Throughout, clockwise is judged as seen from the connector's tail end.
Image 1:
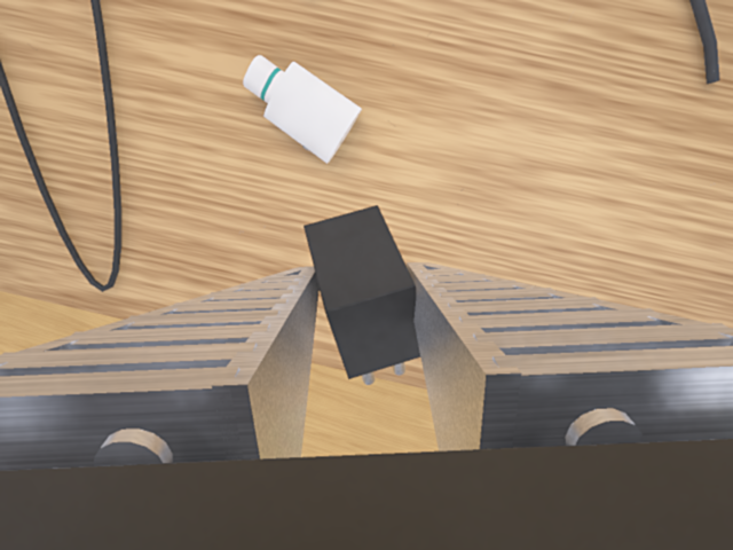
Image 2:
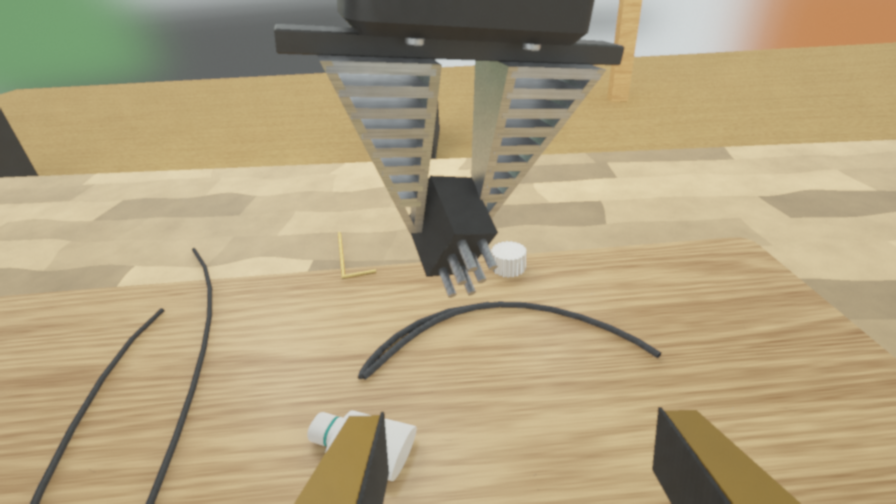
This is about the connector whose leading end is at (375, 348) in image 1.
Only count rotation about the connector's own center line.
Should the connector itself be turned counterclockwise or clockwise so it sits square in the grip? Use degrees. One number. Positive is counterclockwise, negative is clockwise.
-13
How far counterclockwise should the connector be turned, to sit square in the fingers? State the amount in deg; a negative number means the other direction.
-13
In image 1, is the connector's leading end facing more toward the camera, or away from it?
away
